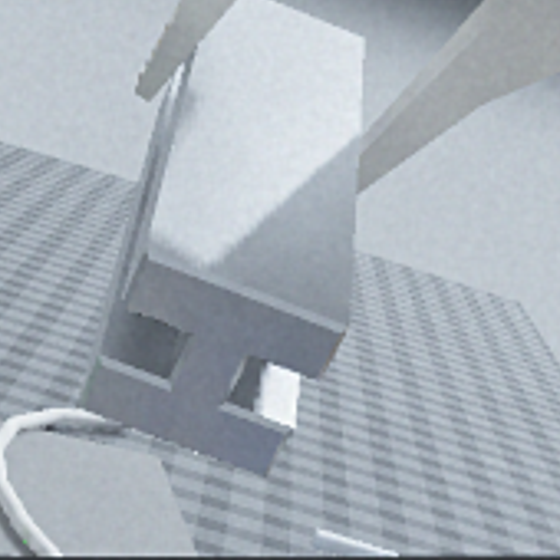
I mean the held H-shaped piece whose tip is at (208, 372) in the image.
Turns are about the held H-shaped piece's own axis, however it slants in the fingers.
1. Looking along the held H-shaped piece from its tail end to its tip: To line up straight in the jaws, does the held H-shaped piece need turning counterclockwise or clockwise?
Counterclockwise
